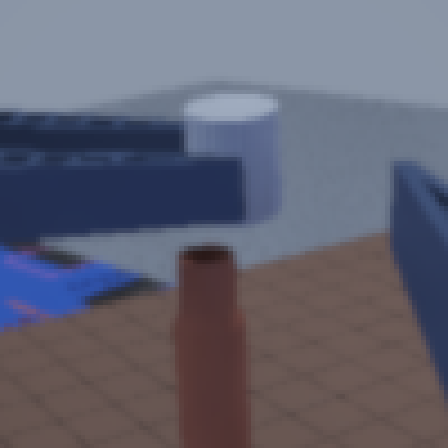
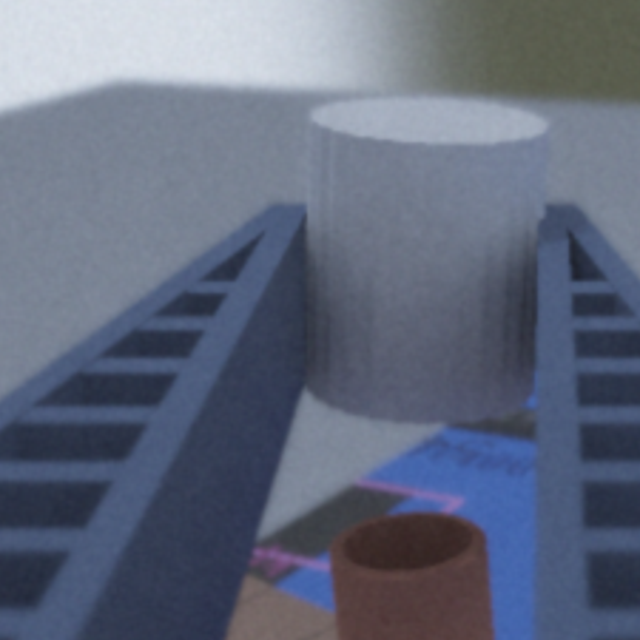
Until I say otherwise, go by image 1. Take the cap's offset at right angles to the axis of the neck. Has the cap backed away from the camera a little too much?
No
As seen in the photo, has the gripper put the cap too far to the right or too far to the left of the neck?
It has put it too far to the right.
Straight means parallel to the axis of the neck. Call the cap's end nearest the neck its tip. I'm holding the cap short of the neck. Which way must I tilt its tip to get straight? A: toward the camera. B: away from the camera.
A
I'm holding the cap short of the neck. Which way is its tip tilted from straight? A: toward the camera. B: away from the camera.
B
